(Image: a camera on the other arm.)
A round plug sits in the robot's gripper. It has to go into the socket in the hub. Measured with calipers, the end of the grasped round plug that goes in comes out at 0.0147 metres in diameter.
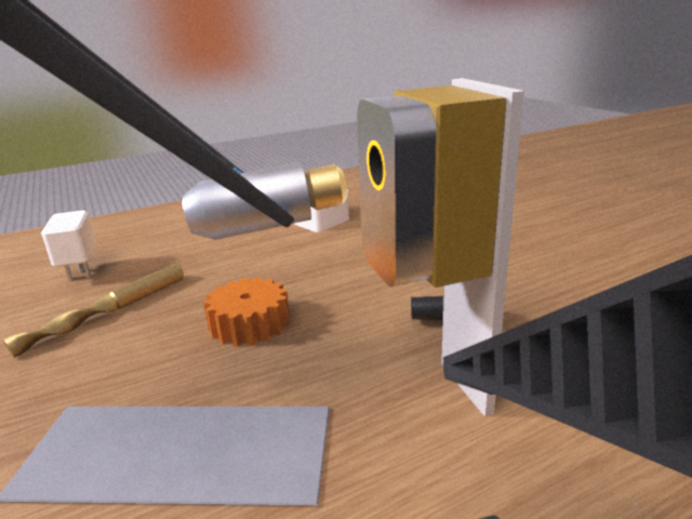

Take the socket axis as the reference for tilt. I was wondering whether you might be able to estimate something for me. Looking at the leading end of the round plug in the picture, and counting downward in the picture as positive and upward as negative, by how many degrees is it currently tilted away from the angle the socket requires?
-3°
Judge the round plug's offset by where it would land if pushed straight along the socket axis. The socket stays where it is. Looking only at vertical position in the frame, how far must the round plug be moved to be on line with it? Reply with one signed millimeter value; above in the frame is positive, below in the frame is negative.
+4.8 mm
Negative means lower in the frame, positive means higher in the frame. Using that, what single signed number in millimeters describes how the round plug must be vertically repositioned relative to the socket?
+4.8 mm
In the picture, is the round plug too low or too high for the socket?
It's too low in the picture.
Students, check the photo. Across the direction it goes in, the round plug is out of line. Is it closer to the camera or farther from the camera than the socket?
Closer
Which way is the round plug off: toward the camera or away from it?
Toward the camera, 3.7 mm.
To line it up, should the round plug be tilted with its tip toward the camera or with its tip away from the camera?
Tilt it 9° with its tip away from the camera.
